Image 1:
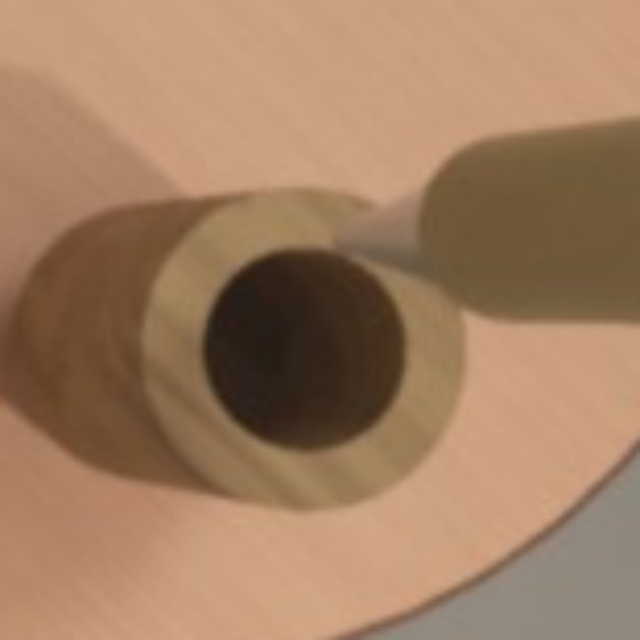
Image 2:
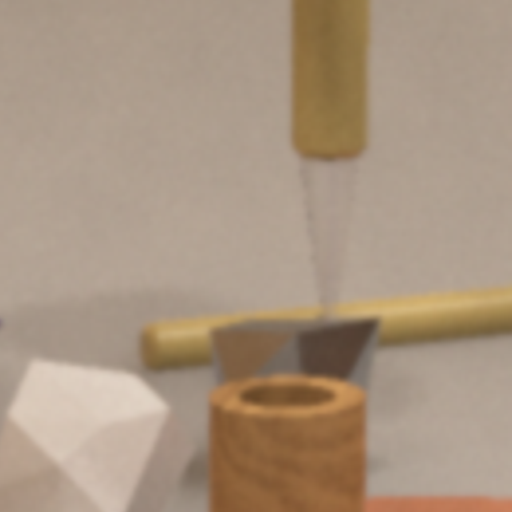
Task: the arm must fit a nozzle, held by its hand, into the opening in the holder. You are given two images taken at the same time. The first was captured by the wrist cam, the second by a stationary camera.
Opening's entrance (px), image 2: (286, 395)

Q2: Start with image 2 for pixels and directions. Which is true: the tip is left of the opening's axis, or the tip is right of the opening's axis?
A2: Right
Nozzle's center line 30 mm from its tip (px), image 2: (330, 52)
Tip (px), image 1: (343, 238)
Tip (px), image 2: (329, 324)
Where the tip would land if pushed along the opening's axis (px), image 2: (328, 387)
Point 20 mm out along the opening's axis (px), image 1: (460, 355)
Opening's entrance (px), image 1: (304, 349)

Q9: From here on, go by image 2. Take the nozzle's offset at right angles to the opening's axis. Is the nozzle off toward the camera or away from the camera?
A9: away from the camera
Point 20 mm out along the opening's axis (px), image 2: (287, 216)
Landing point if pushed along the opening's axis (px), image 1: (292, 241)
